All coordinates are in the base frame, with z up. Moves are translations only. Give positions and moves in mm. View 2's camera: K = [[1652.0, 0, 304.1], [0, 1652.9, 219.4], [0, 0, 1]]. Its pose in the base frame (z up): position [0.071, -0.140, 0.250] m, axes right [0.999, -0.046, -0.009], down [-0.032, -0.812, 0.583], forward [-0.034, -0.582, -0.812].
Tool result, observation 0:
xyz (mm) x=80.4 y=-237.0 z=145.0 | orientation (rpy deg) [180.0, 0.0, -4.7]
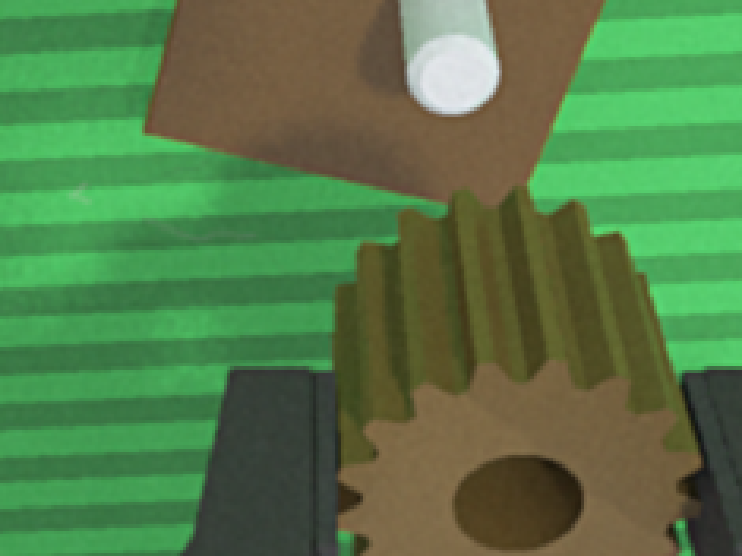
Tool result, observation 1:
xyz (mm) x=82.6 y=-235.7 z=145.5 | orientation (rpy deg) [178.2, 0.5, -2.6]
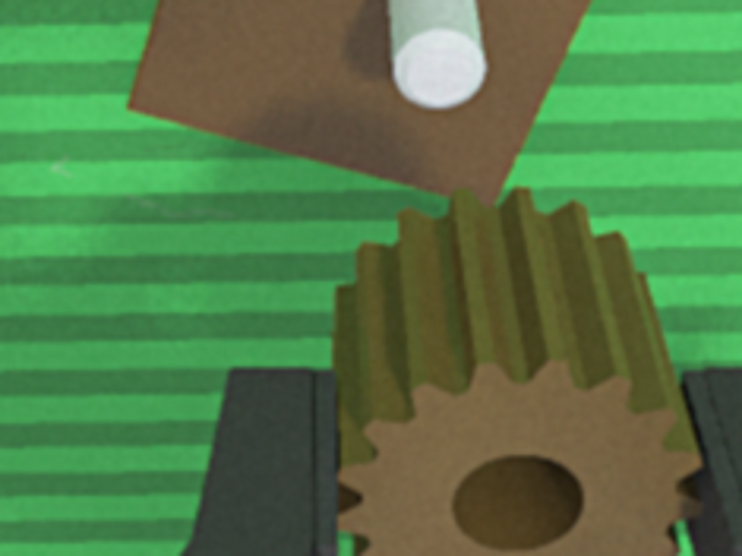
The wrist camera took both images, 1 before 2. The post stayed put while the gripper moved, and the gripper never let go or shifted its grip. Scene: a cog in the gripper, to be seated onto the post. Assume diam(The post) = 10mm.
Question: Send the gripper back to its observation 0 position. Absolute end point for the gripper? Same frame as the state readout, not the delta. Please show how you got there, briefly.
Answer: Now at x=82.6 y=-235.7 z=145.5
Move by x=-2.2 y=-1.3 z=-0.5
x: 82.6 - 2.2 = 80.4
y: -235.7 - 1.3 = -237.0
z: 145.5 - 0.5 = 145.0
Answer: x=80.4 y=-237.0 z=145.0

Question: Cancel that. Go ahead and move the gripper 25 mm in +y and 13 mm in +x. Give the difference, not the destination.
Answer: x=13.0 y=25.0 z=0.0
